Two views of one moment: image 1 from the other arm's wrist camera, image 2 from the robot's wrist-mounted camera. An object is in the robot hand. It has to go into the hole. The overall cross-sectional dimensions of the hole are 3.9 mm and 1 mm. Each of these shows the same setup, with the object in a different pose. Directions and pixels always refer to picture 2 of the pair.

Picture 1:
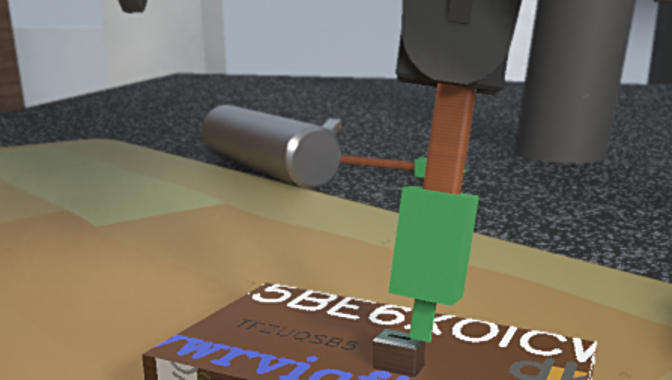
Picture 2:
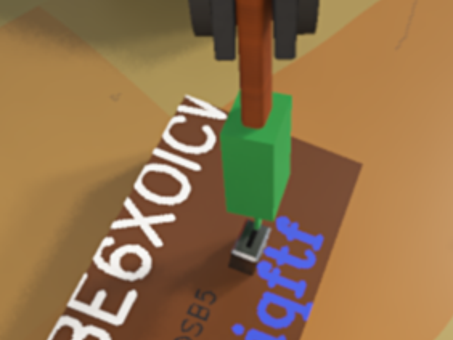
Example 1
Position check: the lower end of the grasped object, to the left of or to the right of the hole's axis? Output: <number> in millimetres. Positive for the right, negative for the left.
0.5
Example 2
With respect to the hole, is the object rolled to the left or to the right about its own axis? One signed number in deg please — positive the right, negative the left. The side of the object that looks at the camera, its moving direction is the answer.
3
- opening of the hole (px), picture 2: [251, 238]

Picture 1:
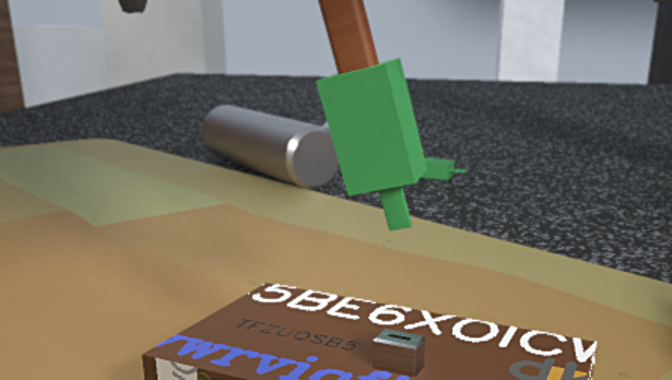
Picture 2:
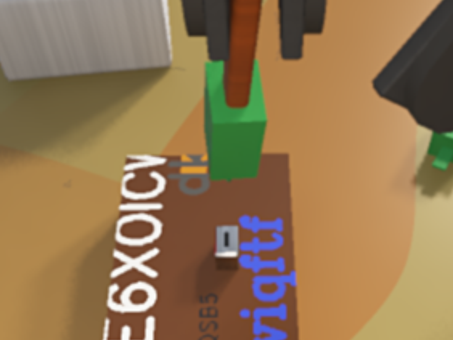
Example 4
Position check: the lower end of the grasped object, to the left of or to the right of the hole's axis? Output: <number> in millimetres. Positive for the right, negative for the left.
1.4
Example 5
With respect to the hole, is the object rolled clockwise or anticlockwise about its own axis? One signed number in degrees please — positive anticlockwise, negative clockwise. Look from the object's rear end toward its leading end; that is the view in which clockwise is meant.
7
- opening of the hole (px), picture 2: [226, 239]

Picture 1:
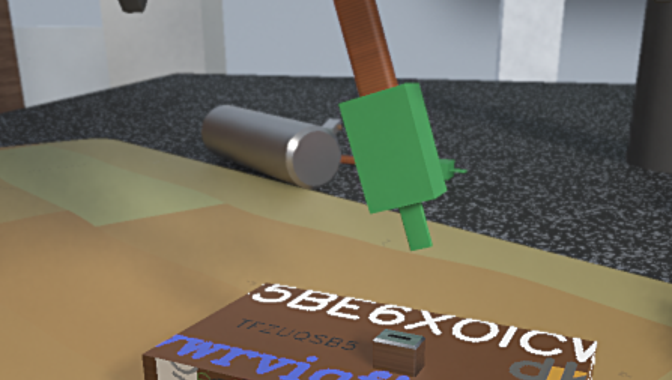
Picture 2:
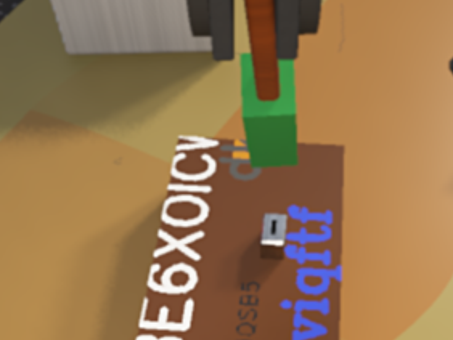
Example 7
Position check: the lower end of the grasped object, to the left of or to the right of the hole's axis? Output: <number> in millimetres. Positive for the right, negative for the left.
0.2
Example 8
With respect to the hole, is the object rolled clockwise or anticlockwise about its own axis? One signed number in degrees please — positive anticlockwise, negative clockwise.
6
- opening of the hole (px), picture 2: [273, 227]

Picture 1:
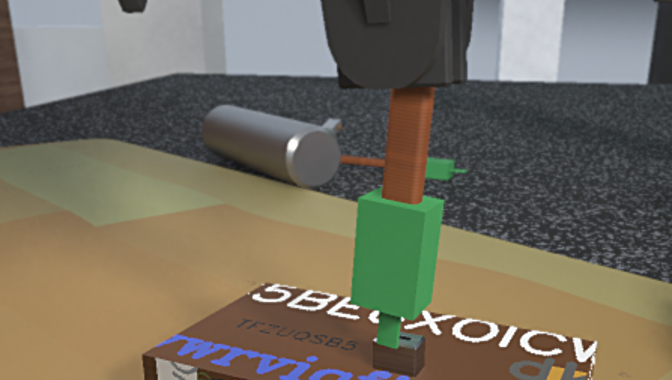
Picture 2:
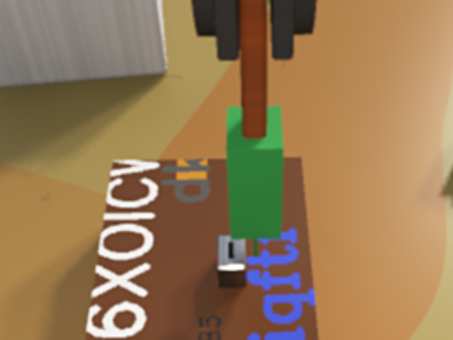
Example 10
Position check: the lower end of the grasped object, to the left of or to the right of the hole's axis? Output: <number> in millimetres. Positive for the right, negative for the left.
4.2
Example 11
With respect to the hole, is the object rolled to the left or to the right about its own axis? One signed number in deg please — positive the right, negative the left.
-1
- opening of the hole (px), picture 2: [231, 250]

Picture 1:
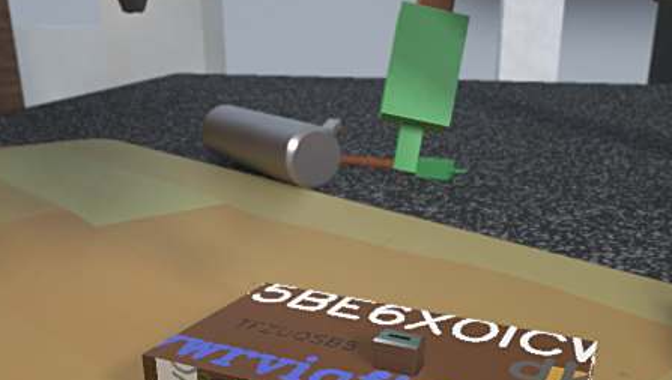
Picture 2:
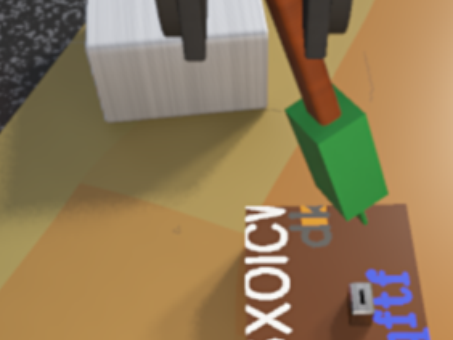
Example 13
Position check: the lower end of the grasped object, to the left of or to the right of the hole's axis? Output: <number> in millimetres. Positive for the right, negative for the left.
-3.0
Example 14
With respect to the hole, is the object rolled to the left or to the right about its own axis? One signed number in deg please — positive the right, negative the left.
26
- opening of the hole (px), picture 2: [362, 296]

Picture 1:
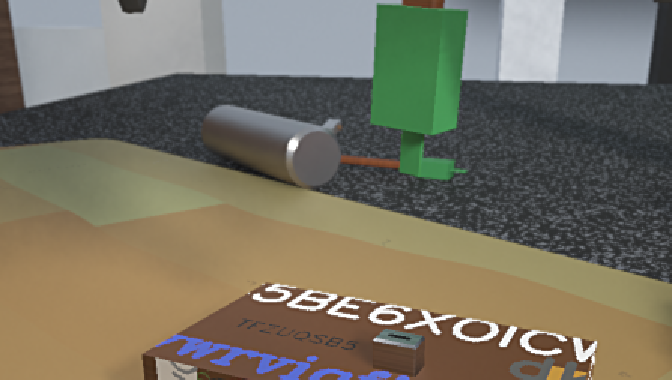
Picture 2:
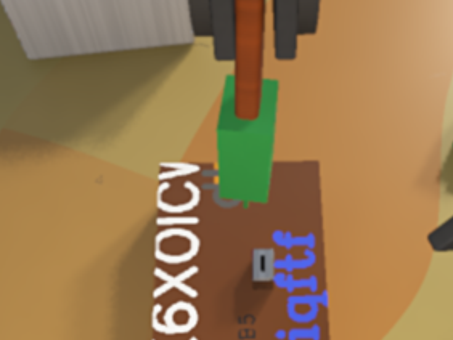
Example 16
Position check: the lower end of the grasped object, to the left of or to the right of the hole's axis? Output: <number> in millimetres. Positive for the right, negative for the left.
-2.8
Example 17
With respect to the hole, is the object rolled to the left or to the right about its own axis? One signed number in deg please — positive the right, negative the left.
-8
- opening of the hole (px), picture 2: [262, 263]
